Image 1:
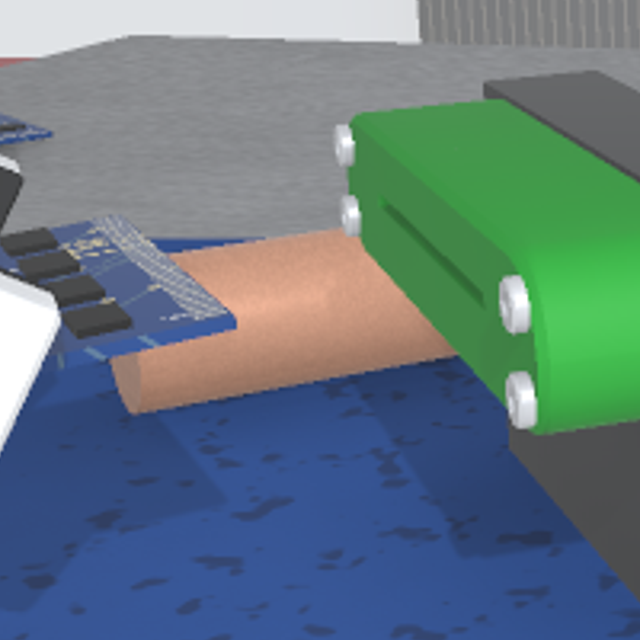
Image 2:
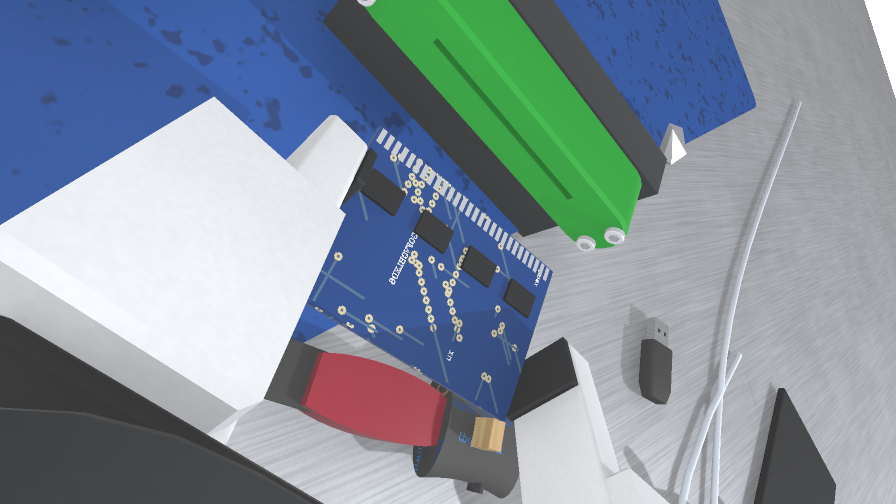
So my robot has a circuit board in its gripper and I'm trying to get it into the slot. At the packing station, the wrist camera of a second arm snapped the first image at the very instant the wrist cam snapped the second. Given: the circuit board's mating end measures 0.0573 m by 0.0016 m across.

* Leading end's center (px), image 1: (174, 266)
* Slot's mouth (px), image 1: (426, 245)
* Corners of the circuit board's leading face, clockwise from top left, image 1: (122, 215), (233, 312), (236, 327), (124, 227)
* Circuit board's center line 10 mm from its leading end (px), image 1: (88, 284)
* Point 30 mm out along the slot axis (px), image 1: (177, 276)
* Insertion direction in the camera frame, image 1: [0.94, -0.14, 0.31]
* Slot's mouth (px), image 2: (508, 125)
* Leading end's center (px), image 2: (474, 206)
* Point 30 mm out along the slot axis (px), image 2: (464, 202)
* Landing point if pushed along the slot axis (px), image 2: (517, 128)
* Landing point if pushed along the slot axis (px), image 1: (428, 234)

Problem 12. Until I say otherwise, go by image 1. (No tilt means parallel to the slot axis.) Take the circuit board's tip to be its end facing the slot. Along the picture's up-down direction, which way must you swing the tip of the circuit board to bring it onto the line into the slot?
Downward

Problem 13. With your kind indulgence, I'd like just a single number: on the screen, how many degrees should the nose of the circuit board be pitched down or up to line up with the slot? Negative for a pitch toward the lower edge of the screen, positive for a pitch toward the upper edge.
-5°

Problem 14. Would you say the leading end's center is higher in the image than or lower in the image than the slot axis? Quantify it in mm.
Higher, 1 mm

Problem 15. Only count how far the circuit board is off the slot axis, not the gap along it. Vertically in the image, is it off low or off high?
High

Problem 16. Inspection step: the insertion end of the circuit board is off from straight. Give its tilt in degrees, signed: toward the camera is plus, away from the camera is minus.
-6°

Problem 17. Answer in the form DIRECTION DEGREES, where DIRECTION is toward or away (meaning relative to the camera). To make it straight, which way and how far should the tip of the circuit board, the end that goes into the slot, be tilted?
toward 6

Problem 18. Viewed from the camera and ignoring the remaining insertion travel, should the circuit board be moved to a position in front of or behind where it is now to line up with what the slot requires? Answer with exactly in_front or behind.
behind

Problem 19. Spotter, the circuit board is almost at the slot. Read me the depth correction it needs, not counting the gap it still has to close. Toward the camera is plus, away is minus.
-2 mm

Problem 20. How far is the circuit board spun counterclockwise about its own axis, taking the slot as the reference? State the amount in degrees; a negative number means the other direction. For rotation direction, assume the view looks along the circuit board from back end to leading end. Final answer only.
0

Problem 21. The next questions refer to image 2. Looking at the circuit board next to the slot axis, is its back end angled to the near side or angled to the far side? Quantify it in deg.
Far side, 6°

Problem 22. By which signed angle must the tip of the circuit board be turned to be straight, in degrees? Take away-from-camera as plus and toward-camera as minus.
+6°
